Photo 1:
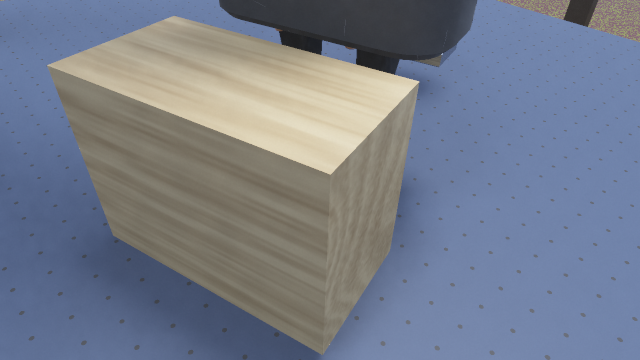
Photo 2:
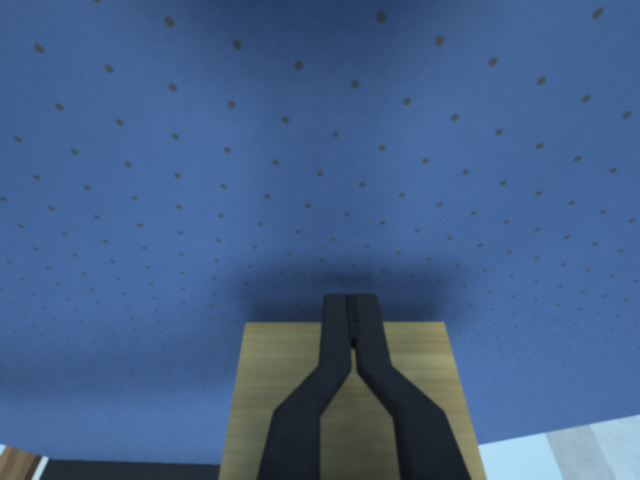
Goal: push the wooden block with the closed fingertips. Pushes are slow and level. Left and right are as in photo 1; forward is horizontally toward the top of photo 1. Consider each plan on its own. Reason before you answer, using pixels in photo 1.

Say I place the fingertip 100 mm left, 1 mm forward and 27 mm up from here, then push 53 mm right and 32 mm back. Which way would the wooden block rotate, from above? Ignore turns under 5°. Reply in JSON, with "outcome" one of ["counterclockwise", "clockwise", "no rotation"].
Center of mass: (241, 170)
Path: (134, 91) to (232, 128)
Looking along the push, its line passes 23 mm left of the center of mass.
Pushing on the left turns it clockwise.
Answer: {"outcome": "clockwise"}

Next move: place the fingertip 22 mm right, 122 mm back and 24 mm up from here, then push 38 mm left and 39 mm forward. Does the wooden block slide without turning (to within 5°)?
Center of mass: (241, 170)
Path: (423, 311) to (298, 216)
Looking along the push, its line passes 2 mm right of the center of mass.
That leaves almost no lever to turn it.
Answer: Yes
